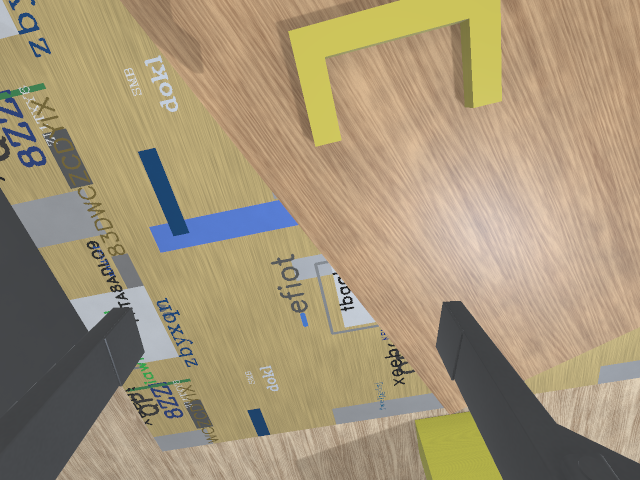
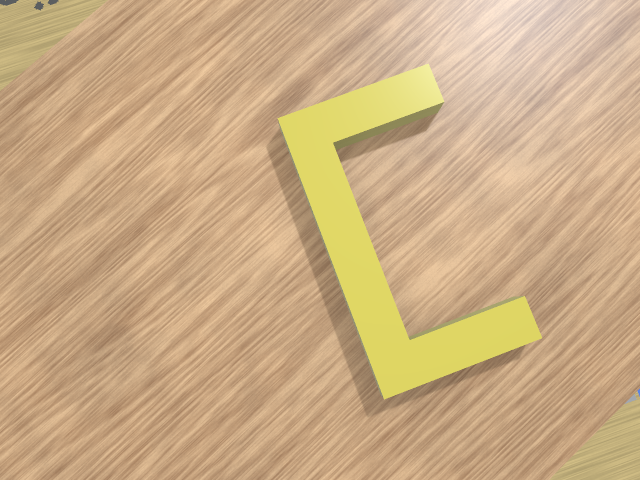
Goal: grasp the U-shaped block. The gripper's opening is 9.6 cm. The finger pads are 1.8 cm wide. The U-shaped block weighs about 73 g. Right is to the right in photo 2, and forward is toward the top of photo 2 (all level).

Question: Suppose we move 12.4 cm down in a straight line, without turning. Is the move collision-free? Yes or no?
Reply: Yes
